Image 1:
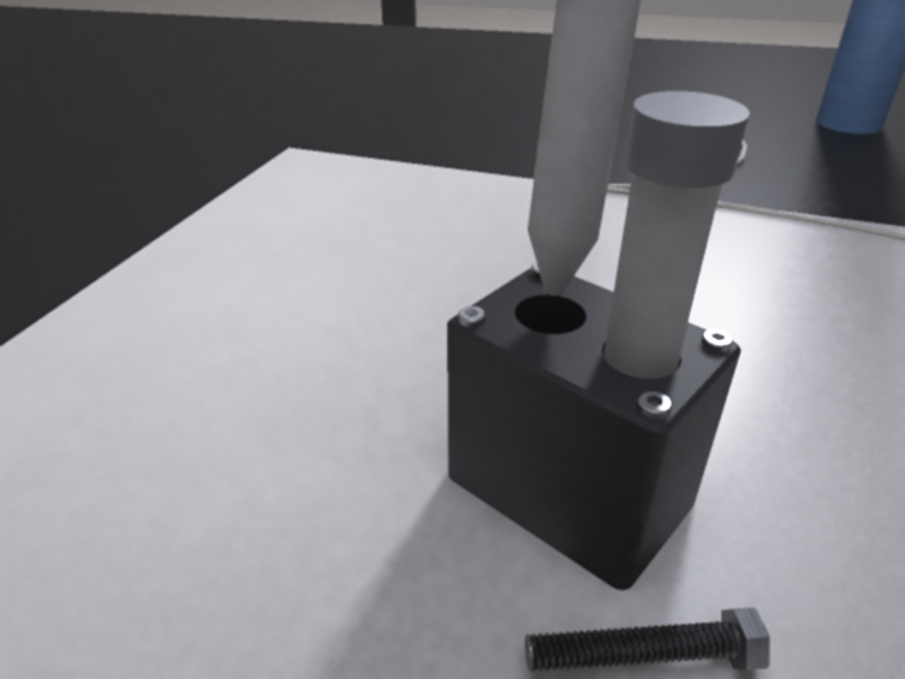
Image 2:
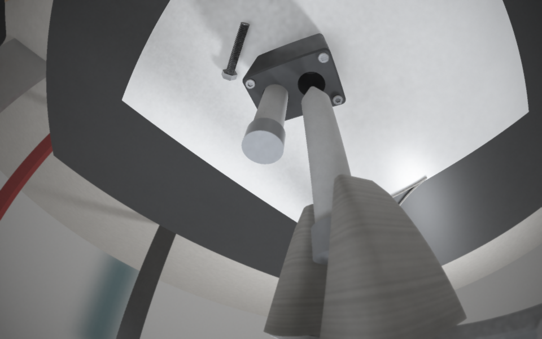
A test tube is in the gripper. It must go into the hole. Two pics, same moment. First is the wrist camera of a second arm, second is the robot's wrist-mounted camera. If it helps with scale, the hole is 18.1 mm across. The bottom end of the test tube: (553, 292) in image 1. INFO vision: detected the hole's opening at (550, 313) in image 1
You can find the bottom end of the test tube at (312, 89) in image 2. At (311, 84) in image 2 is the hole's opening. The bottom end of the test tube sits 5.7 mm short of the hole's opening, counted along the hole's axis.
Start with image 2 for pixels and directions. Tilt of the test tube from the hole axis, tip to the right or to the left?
Left
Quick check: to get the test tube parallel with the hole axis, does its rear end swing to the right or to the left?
Left
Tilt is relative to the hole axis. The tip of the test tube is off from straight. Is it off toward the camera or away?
toward
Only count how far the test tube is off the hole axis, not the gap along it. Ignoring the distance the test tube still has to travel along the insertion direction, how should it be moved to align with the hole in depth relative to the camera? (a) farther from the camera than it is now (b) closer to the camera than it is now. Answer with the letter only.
b
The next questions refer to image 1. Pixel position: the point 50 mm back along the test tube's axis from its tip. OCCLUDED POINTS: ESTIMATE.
(586, 79)
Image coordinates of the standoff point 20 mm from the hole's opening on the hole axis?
(557, 243)
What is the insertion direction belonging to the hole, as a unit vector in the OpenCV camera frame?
[0.00, 0.81, 0.59]
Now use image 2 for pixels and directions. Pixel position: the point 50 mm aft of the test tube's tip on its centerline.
(324, 145)
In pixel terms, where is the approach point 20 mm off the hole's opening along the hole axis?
(312, 97)
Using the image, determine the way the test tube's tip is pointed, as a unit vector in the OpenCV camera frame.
[0.02, -0.78, 0.63]
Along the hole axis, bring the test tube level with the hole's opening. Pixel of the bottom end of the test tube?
(312, 85)
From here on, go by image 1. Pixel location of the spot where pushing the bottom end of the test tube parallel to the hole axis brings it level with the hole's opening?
(551, 311)
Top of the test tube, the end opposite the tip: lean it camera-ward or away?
Camera-ward
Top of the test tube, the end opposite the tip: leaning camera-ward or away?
Away
